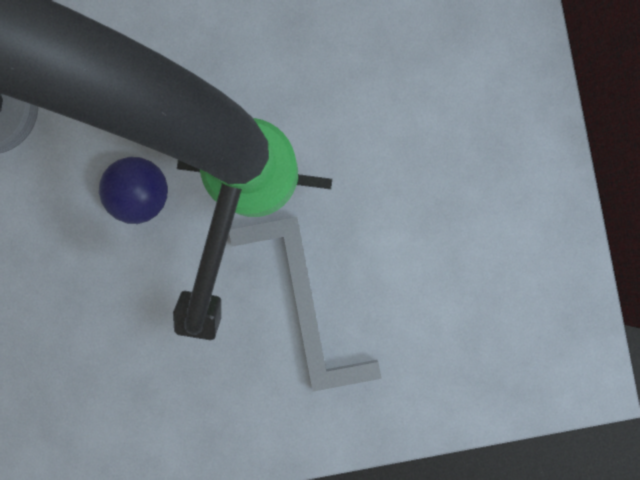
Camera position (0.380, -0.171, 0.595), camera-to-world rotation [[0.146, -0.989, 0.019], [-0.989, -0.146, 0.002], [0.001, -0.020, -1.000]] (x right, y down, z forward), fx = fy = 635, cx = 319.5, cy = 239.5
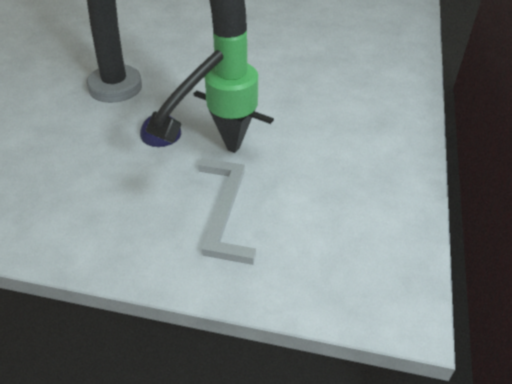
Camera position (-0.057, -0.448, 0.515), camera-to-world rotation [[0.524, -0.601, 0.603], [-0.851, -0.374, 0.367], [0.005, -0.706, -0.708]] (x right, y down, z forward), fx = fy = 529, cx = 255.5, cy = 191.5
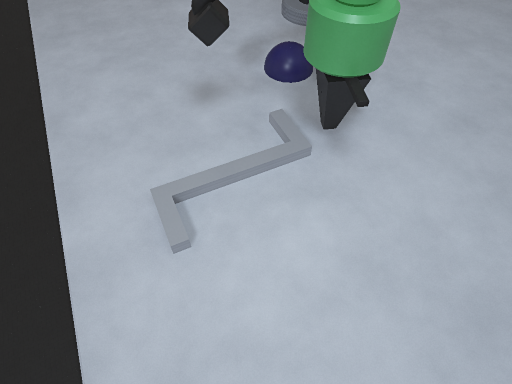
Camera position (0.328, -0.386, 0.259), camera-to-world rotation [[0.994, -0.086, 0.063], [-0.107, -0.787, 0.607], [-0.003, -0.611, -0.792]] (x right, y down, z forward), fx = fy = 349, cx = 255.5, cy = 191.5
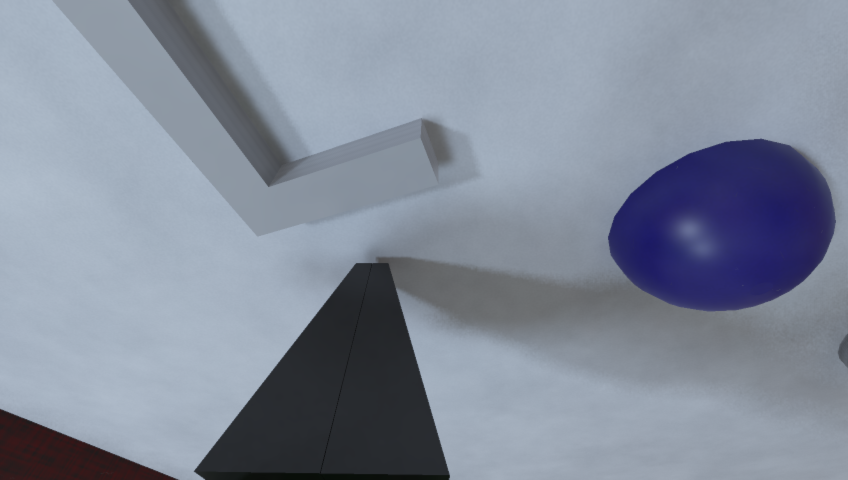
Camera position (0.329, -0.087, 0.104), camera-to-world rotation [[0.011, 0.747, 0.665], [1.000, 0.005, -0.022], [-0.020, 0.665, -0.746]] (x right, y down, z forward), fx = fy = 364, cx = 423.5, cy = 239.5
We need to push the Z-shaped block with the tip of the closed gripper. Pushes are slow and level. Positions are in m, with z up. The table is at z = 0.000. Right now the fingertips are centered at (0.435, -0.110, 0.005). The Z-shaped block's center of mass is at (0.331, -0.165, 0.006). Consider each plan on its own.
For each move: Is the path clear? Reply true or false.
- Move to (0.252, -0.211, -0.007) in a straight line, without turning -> false
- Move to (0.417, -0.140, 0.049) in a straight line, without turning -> true
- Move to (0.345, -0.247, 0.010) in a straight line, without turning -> false
